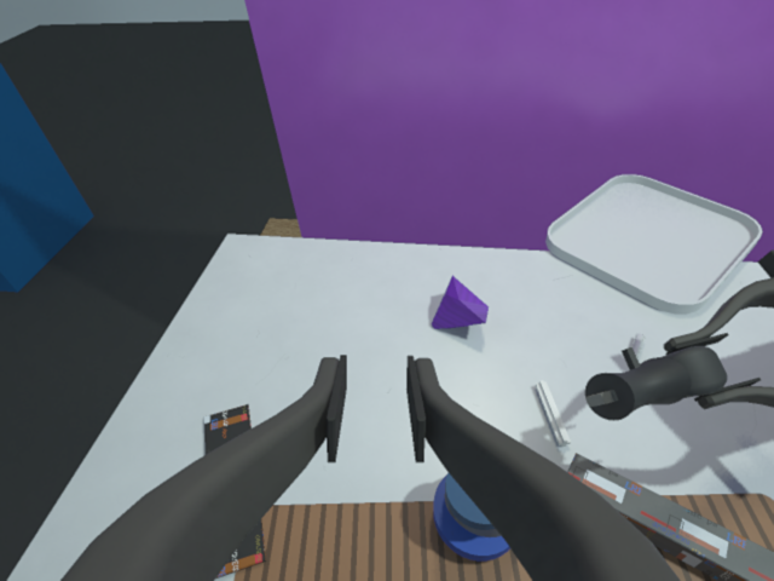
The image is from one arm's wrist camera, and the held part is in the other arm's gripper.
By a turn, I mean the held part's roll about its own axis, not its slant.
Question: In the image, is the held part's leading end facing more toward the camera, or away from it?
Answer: toward
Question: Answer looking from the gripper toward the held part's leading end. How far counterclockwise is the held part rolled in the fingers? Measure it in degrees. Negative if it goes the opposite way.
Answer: +12.5
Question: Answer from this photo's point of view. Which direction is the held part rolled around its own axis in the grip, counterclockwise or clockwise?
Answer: clockwise
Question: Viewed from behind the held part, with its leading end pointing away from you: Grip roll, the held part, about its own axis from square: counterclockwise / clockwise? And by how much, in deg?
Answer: counterclockwise, 12.5°
